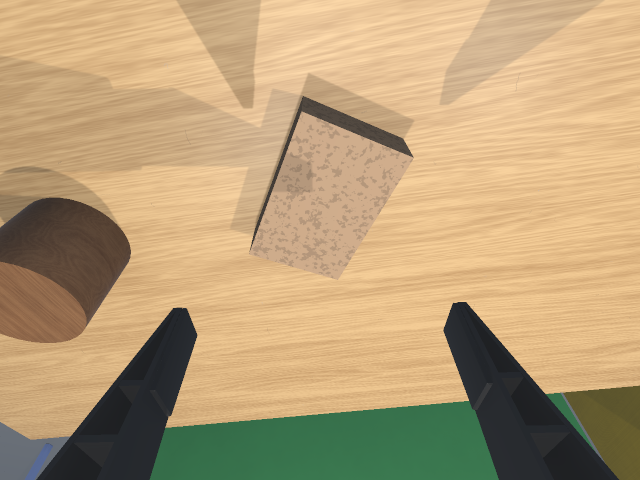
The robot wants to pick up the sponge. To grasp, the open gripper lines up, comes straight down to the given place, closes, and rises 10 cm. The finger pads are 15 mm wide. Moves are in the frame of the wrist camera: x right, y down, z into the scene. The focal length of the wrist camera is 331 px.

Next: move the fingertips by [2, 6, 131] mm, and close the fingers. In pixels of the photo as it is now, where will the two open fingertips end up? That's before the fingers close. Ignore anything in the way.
[263, 285] and [381, 283]

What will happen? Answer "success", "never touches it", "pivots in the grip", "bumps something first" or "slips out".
never touches it

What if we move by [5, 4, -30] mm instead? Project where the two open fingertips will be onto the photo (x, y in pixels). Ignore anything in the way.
[168, 367] and [515, 360]

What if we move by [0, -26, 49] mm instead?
[231, 243] and [408, 239]

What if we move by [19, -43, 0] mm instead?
[248, 195] and [502, 190]

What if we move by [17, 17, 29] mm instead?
[257, 345] and [460, 341]
